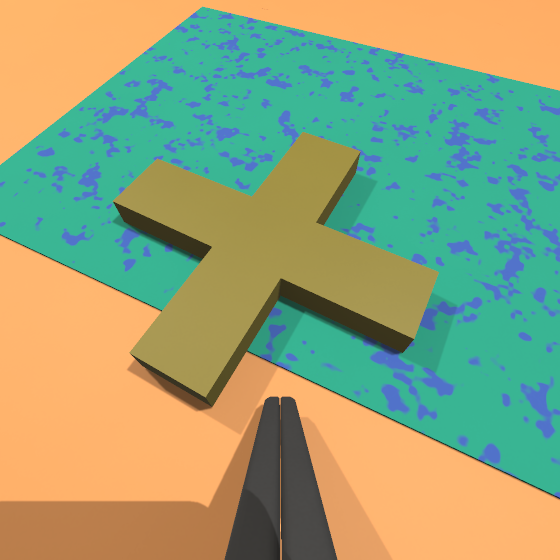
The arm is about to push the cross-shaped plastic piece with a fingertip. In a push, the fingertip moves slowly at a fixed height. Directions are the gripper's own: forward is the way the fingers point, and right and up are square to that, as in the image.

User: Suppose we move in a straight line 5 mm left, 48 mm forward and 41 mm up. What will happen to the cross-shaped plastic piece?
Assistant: It slides along with almost no turn.

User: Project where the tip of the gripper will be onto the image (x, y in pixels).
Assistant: (265, 234)

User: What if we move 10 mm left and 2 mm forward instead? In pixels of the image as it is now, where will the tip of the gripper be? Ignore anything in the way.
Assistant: (247, 399)

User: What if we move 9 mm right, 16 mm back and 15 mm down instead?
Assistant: (312, 488)
